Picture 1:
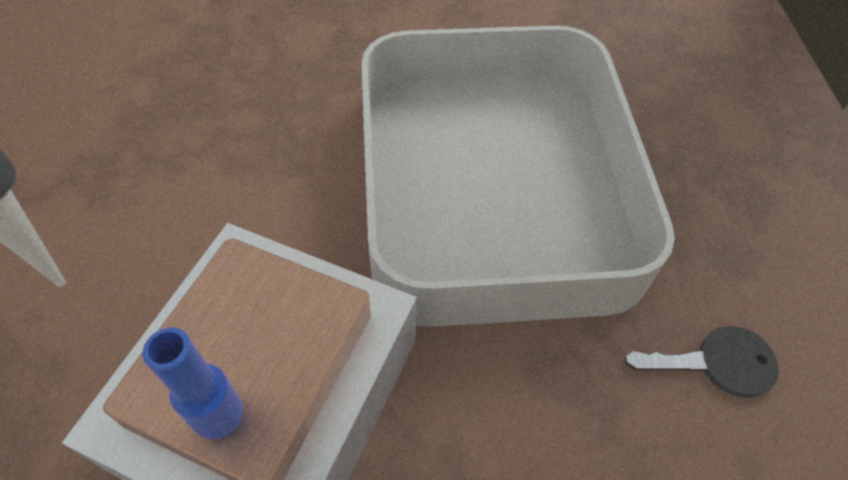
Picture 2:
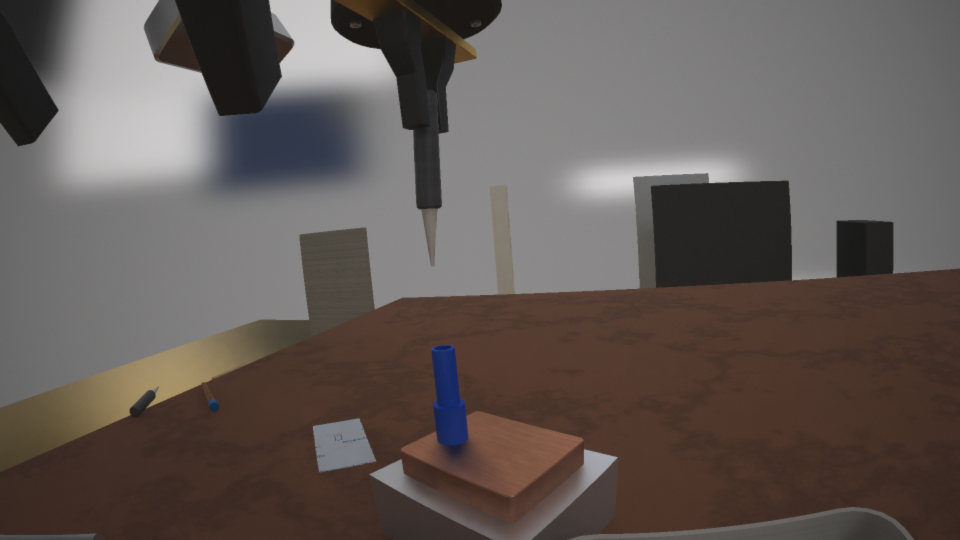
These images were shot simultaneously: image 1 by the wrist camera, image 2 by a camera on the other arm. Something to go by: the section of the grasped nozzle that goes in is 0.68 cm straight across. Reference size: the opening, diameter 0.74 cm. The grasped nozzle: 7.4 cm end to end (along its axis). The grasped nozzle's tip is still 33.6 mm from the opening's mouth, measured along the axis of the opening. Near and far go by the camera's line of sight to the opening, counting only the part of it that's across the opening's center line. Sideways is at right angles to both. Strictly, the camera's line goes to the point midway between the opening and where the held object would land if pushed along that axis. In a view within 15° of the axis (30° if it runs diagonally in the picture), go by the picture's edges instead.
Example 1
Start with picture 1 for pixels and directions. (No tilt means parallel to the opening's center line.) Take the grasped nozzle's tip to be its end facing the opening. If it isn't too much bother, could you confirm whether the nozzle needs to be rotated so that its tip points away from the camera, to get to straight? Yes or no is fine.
Yes
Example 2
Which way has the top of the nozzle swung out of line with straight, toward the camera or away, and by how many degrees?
Away from the camera, 1.7°
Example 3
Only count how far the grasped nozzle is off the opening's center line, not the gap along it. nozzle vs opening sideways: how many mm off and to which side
6 mm, left
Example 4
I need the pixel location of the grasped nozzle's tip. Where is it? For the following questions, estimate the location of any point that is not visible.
(61, 283)
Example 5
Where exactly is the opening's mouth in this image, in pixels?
(165, 347)
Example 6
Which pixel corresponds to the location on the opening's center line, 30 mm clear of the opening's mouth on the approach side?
(110, 275)
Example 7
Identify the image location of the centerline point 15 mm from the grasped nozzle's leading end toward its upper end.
(12, 229)
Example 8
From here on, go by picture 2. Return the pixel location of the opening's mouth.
(442, 347)
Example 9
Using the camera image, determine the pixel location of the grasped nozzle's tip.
(432, 266)
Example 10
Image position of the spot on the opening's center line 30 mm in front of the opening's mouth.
(435, 276)
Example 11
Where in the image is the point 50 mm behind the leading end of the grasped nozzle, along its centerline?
(426, 147)
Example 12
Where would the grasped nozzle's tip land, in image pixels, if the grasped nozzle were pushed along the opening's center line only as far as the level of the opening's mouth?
(440, 343)
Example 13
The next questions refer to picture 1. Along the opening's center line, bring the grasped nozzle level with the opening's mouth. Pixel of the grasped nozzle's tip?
(135, 363)
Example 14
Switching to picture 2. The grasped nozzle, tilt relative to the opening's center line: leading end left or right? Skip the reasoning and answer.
Left
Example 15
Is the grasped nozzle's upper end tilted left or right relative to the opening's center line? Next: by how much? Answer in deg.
Right, 1.8 degrees
